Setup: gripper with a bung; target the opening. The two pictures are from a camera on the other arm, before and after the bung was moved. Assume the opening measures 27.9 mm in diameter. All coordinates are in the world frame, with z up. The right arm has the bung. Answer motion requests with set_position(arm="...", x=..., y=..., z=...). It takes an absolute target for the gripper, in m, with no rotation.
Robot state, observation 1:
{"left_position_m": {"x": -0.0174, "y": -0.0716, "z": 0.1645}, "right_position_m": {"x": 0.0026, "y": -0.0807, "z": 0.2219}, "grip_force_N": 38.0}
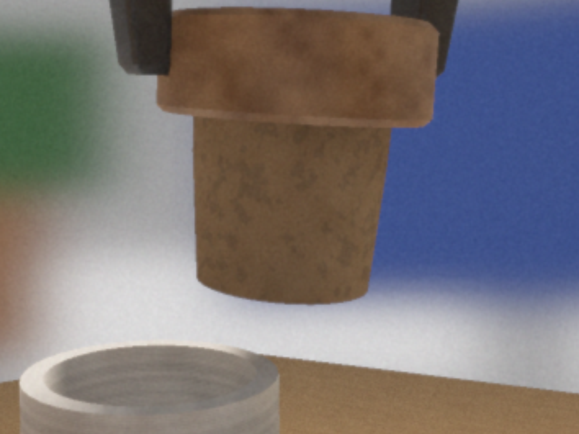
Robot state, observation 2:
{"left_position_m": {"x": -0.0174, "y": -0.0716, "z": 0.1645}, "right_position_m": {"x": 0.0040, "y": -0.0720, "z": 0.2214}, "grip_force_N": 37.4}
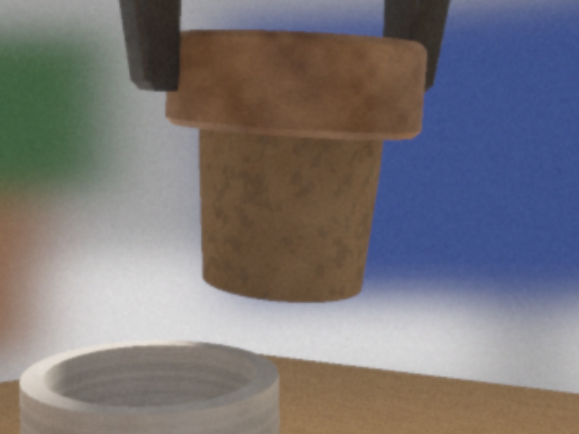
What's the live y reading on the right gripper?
-0.0720
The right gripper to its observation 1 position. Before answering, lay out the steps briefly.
Now at {"x": 0.0040, "y": -0.0720, "z": 0.2214}
Move by {"x": -0.0014, "y": -0.0087, "z": 0.0005}
x: 0.0040 - 0.0014 = 0.0026
y: -0.0720 - 0.0087 = -0.0807
z: 0.2214 + 0.0005 = 0.2219
Final answer: set_position(arm="right", x=0.0026, y=-0.0807, z=0.2219)
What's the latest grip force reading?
37.4 N
